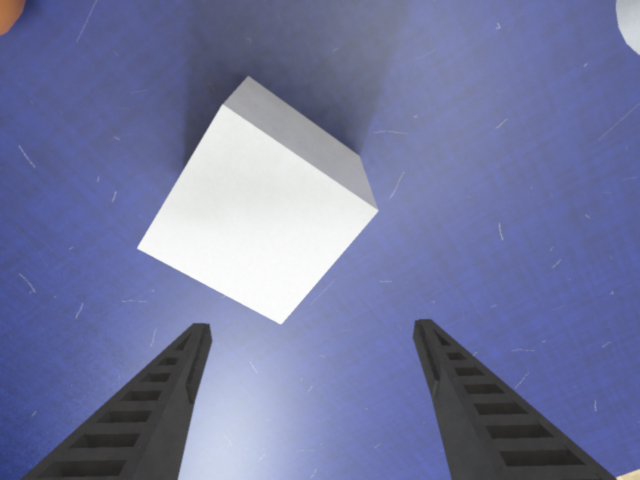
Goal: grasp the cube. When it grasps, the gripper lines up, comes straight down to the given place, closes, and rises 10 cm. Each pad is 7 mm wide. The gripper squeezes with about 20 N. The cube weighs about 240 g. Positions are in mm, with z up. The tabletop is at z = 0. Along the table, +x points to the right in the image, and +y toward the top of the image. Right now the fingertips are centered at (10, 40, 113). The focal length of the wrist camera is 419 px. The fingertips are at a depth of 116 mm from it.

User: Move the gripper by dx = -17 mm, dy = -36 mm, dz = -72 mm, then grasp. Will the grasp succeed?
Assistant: No.
